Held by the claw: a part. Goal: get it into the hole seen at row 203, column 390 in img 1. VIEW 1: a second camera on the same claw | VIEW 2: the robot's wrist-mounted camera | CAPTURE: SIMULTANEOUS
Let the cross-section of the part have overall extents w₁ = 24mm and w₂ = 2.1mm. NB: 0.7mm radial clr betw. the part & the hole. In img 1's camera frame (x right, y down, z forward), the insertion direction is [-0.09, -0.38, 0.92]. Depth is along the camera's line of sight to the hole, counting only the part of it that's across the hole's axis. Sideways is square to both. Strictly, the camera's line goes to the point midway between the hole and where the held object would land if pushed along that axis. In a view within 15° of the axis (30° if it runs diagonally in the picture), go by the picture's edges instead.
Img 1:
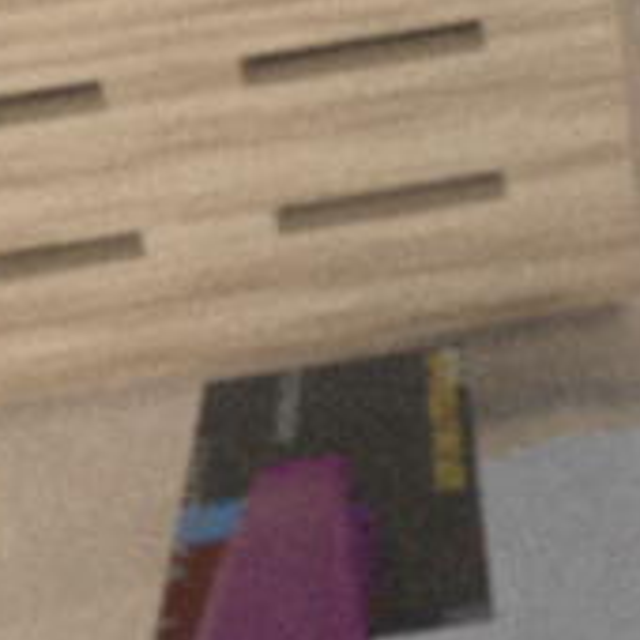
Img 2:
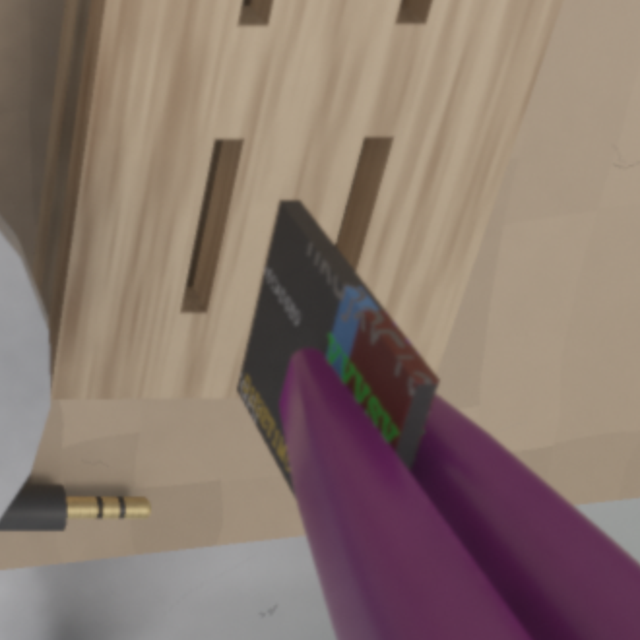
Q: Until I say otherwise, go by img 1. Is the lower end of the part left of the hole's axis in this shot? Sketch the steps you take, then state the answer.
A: Leading end at x=336, y=369, hole at x=390, y=203
Gap along the axis ≈ 25.4 mm
Pushed straight in, it lands at x=338, y=233
Its miss has a component of 52.9 px left
Scale that way ≈ 9.17 px/mm
Offset = 52.9 / 9.17 = 5.8 mm
=> yes
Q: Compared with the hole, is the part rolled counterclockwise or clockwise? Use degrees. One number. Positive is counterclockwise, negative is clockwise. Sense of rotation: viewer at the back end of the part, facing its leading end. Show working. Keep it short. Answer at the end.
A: Across its leading end, its midline runs from x=207, y=389 to x=465, y=349
Matched to the hole, that would run from x=207, y=389 to x=465, y=349
So it's rolled about 0°
=> 0
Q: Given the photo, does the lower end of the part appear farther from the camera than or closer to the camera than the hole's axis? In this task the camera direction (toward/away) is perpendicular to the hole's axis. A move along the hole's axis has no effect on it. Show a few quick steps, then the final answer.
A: Img 1: leading end at x=336, y=369, hole at x=390, y=203
Img 2: leading end at x=266, y=298, hole at x=210, y=229
Let g be the gap along the axis, d the offset away from img 1's camera, and s the offset to the right in img 1
s ≈ -5.8 mm
In img 1 it looks 14.9 mm out along the axis: 0.47 g + 0.88 d + 0.04 s = 14.9
In img 2 it looks 9.2 mm out along the axis: 0.57 g - 0.55 d + 0.6 s = 9.2
Solving: g = 25.6 mm, d = 3.5 mm
=> farther
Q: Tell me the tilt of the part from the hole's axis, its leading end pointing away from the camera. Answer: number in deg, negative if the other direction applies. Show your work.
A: Leading end at x=336, y=369
10 mm back along its center line: x=333, y=438
If it were straight, that would be at x=335, y=438
The difference has a component of 0.2 px closer to the camera
At about 9.61 px/mm, that's 0.2 / 9.61 = 0.0 mm
Its back end leans asin(0.0 / 10) = 0° that way
=> 0
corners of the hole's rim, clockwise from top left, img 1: x=271, y=208, x=503, y=170, x=507, y=198, x=278, y=236
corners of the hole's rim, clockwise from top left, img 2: x=214, y=138, x=244, y=138, x=207, y=313, x=179, y=313
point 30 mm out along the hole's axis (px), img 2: x=292, y=370
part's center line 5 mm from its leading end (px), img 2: x=282, y=323
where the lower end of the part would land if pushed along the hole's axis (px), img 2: x=198, y=186
